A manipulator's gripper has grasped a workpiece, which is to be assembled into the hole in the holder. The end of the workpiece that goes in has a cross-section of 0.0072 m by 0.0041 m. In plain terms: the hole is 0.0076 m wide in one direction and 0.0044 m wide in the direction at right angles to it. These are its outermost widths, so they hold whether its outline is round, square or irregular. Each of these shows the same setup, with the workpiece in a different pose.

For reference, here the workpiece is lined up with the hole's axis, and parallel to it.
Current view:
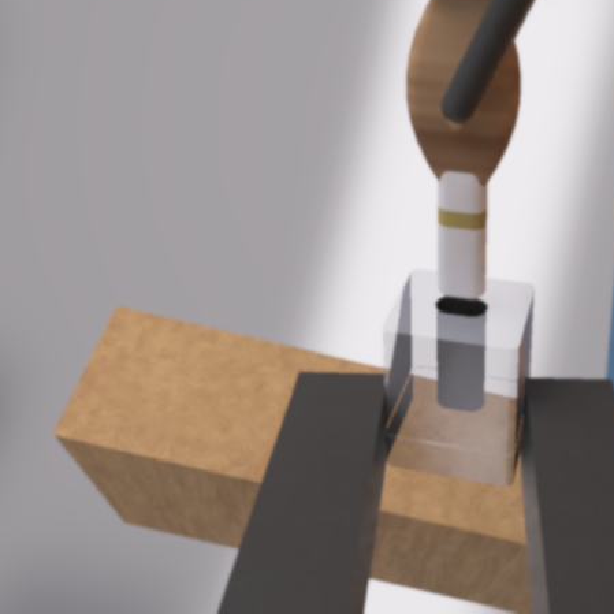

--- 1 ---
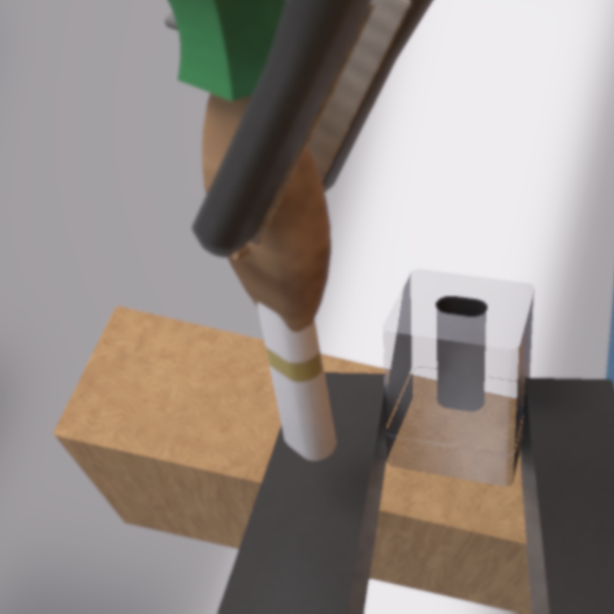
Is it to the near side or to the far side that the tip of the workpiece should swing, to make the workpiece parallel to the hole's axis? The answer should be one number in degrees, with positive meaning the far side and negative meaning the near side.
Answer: 0
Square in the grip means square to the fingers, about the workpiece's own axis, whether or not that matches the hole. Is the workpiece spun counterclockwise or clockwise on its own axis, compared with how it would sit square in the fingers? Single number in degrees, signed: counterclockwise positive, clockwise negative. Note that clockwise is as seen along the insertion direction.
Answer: -31
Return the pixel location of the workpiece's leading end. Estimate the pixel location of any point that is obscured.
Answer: (310, 441)
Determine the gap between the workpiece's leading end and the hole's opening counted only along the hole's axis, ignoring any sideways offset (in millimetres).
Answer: 0.4 mm

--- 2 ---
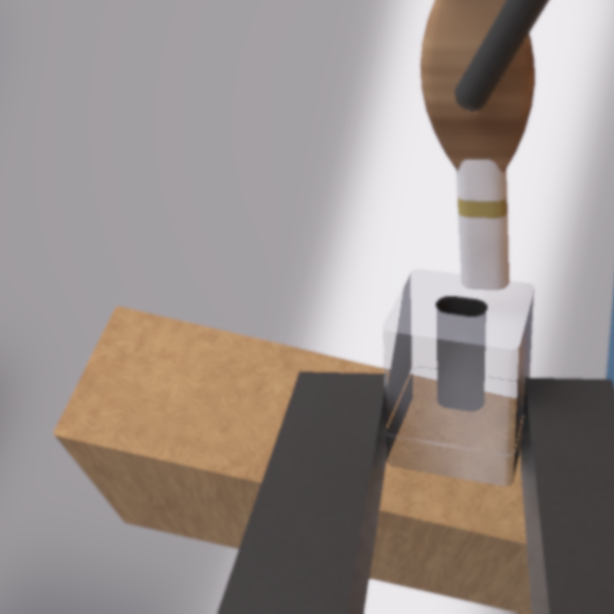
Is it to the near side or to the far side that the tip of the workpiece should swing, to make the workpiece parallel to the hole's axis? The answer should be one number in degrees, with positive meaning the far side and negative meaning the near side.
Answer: 3
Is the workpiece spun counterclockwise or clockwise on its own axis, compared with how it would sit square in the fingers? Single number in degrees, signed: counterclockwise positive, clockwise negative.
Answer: 6
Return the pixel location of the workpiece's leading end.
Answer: (485, 283)
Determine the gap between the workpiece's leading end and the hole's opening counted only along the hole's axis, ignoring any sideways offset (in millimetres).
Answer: 4.5 mm

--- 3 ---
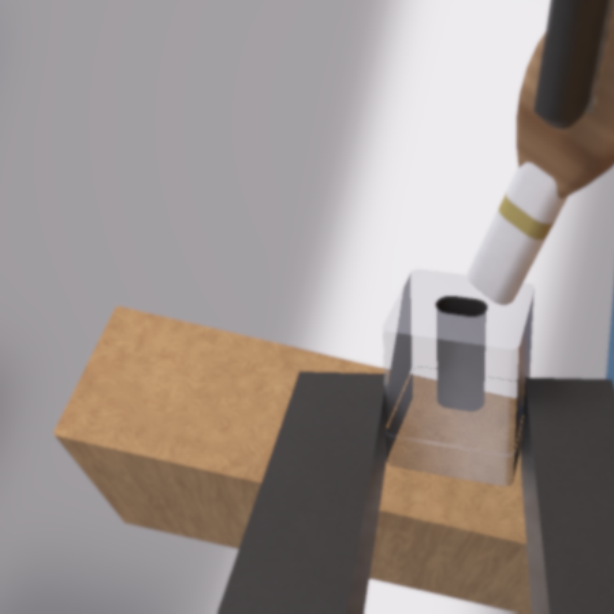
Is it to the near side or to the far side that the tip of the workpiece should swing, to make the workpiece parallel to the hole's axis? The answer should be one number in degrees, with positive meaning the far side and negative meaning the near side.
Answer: -7
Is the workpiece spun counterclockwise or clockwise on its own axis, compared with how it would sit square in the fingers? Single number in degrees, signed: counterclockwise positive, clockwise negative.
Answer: -4
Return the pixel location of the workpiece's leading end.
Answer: (490, 287)
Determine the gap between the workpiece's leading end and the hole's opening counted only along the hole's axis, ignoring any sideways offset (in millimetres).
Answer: 10.9 mm

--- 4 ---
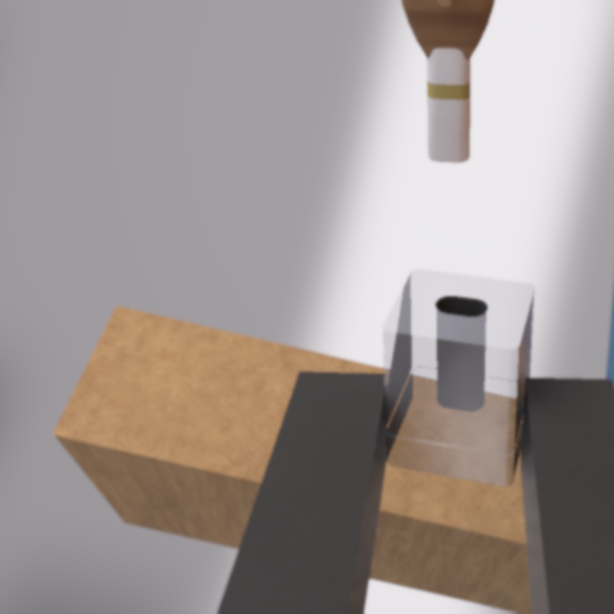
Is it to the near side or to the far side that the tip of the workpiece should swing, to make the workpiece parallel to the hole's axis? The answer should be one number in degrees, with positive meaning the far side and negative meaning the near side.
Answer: -1
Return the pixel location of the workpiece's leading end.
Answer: (449, 157)
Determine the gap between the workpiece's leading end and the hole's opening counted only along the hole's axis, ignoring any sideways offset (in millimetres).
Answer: 12.9 mm

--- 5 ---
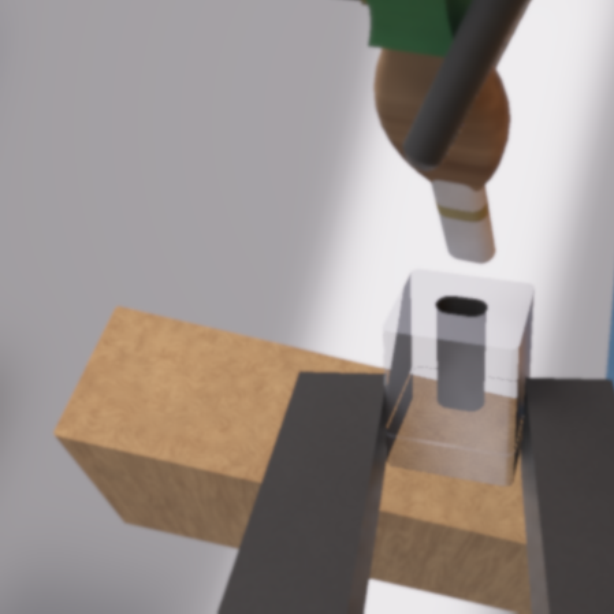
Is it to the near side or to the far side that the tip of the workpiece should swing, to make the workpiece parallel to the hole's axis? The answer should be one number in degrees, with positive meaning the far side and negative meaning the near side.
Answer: -29
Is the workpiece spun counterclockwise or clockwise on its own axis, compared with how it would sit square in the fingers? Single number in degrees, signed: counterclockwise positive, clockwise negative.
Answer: -5
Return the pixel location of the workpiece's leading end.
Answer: (471, 250)
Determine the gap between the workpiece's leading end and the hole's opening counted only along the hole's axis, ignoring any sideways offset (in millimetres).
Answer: 9.8 mm
